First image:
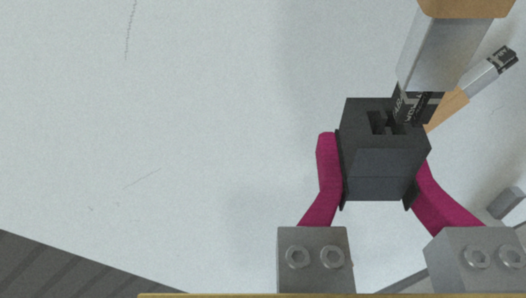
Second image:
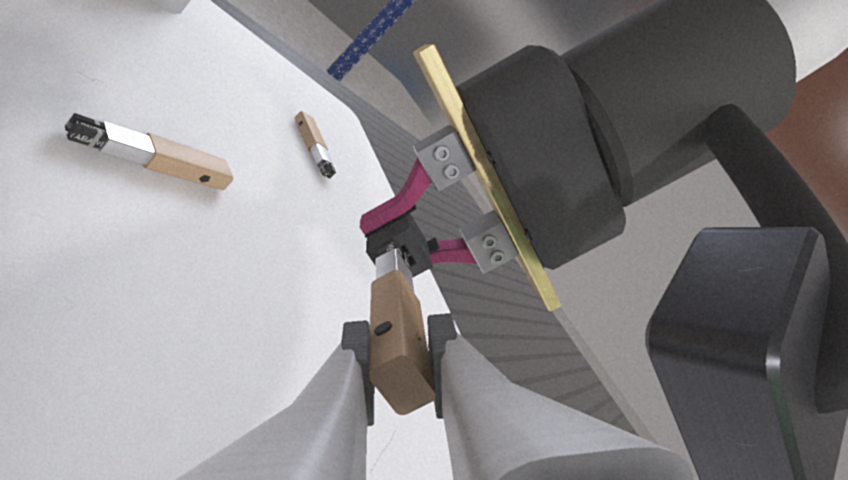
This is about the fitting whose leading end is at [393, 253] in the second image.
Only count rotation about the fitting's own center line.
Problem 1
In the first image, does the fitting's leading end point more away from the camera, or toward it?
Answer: away

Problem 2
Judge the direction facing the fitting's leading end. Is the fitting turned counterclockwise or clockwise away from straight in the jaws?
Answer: clockwise

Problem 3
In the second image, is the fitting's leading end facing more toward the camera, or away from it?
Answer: away
